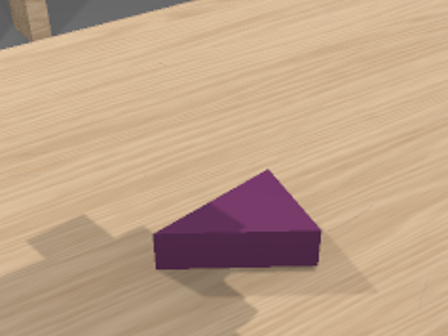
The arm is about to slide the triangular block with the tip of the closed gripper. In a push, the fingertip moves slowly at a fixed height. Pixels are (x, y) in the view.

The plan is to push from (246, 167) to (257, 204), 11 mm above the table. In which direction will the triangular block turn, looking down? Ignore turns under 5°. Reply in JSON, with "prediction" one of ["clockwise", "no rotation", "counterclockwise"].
{"prediction": "clockwise"}
